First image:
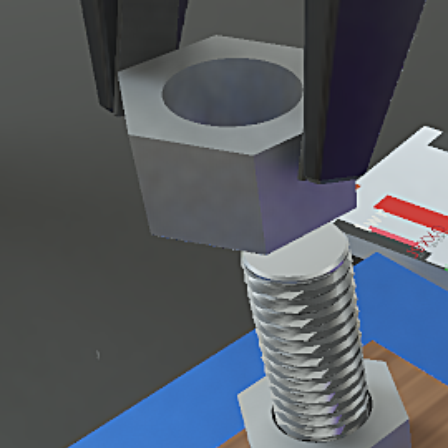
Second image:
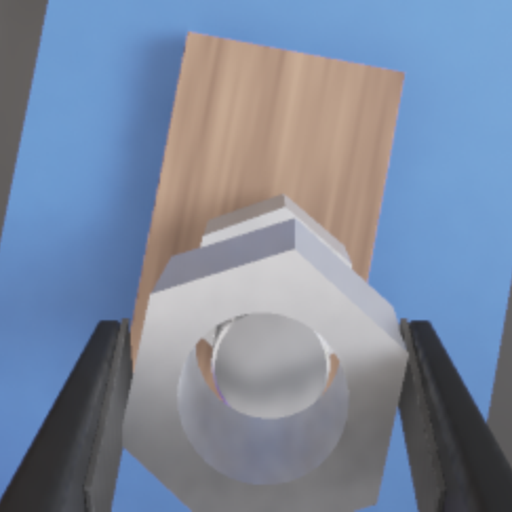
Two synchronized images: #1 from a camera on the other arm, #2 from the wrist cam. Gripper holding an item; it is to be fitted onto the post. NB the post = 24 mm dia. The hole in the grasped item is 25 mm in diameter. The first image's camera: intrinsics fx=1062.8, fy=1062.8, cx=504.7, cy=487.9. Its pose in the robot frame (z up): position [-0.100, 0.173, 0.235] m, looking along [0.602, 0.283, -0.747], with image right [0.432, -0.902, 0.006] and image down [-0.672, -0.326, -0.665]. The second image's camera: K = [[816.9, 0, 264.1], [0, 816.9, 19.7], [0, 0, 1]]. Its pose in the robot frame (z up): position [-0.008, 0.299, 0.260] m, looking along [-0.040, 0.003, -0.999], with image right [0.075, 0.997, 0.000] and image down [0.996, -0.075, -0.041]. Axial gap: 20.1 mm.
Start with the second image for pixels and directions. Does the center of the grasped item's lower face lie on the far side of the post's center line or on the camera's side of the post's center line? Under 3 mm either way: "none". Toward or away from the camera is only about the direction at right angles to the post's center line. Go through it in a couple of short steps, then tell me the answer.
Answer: The second image: leading end at [268, 344], post at [270, 366]
The first image: leading end at [247, 189], post at [294, 245]
Let g be the gap along the axis, d the offset away from the second image's camera, and s the offset to the right in the second image
s ≈ -0.4 mm
In the second image it looks -3.4 mm out along the axis: 0.35 g + 0.94 d = -3.4
In the first image it looks 11.6 mm out along the axis: 0.82 g + 0.42 d + 0.38 s = 11.6
Solving: g = 20.0 mm, d = -11.1 mm
Answer: camera's side
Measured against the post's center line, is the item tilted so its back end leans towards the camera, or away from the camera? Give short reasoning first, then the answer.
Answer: If it were straight, the item would be seen about 19° from end-on
It's seen about 21° from end-on
Its back end leans 21 - 19 = 2° away from the camera, so its leading end points towards the camera
Answer: away
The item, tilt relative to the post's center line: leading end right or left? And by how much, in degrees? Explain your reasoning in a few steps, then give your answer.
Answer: Leading end at [268, 344]
20 mm back along its center line: [262, 397]
If it were straight, that would be at [268, 393]
The difference has a component of 5.8 px left
At about 6.85 px/mm, that's 5.8 / 6.85 = 0.8 mm
Its back end leans asin(0.8 / 20) = 2° that way, so its leading end points right
Answer: right, 2 degrees
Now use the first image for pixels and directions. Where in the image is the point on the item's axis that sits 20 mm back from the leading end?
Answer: [233, 93]
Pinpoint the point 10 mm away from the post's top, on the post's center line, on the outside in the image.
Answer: [288, 205]
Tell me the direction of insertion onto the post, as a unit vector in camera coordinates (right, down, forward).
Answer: [-0.01, 0.67, 0.75]
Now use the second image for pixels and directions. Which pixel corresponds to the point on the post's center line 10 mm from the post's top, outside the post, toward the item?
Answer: [271, 387]
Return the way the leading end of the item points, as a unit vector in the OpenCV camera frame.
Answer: [0.04, 0.01, 1.00]
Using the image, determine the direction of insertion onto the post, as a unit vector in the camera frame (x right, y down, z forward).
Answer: [0.00, 0.04, 1.00]
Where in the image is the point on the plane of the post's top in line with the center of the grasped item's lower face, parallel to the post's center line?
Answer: [267, 307]
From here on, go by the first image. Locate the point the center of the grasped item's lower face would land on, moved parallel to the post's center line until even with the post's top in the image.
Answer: [264, 274]
